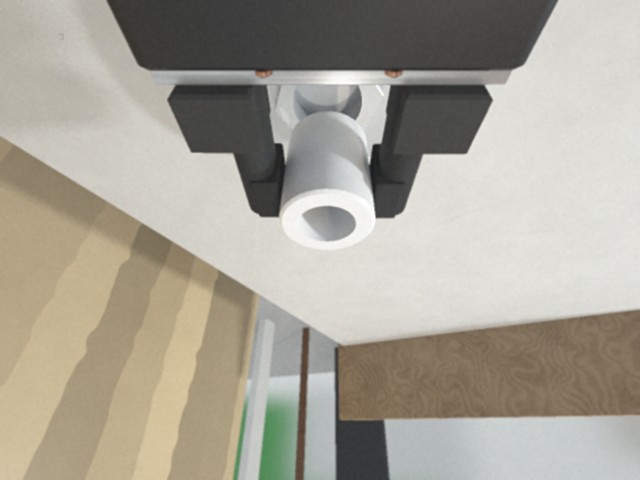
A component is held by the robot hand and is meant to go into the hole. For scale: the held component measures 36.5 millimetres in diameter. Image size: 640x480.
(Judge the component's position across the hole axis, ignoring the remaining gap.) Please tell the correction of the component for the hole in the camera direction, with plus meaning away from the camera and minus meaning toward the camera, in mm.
+2.0 mm
